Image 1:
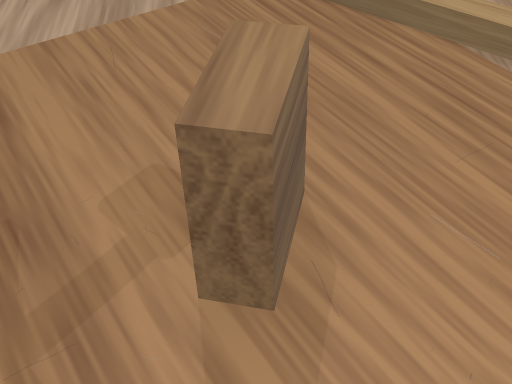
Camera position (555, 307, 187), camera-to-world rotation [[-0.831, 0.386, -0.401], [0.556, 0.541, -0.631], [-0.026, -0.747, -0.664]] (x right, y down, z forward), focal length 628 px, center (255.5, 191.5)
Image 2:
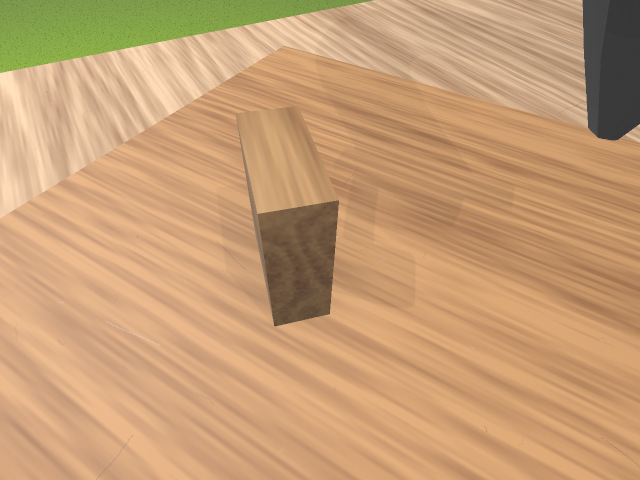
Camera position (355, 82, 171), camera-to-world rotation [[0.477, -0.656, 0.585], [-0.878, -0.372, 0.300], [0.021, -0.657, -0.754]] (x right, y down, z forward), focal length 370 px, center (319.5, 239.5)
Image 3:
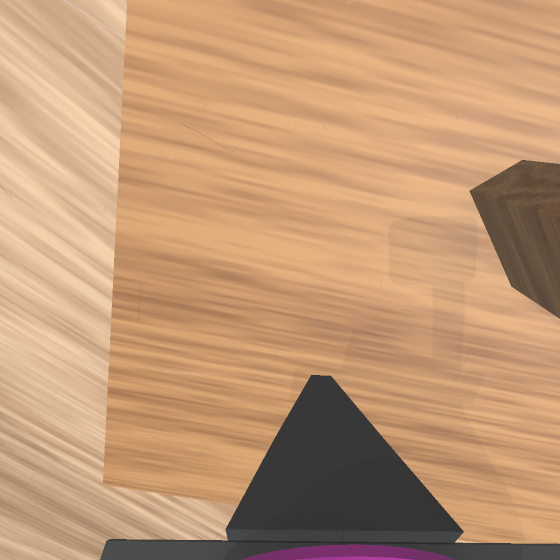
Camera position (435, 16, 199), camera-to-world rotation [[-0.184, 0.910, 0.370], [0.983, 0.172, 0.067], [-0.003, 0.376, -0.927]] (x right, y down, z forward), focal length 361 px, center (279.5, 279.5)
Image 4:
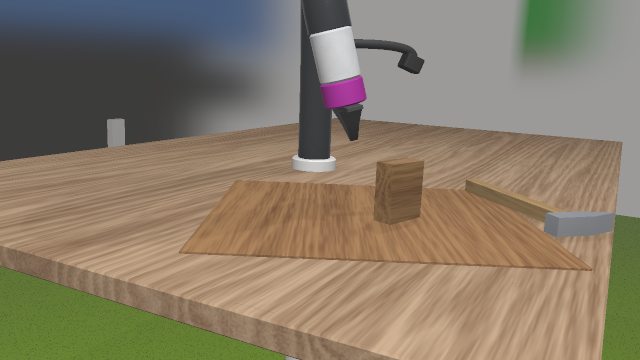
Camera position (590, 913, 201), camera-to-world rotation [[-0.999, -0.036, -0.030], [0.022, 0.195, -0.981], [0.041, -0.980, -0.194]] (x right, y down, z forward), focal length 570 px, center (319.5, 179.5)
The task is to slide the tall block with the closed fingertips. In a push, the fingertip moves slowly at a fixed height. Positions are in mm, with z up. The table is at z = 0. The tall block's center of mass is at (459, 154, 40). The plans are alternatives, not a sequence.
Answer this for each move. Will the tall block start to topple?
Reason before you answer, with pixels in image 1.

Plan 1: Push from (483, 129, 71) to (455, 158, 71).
Center of mass: (252, 165)
Path: (153, 84) to (264, 95)
The push is 71 mm up, and the edge of the base is 15 mm past the center of mass.
Tipping takes table friction over about 0.2, and most tables have more.
Answer: Yes

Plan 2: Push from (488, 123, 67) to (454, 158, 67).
Center of mass: (252, 165)
Path: (134, 90) to (268, 104)
The push is 67 mm up, and the edge of the base is 15 mm past the center of mass.
Tipping takes table friction over about 0.2, and most tables have more.
Answer: Yes

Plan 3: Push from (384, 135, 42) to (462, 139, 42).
Center of mass: (252, 165)
Path: (371, 77) to (222, 145)
The push is 42 mm up, and the edge of the base is 28 mm past the center of mass.
Tipping takes table friction over about 0.7, and most tables have less.
Answer: No
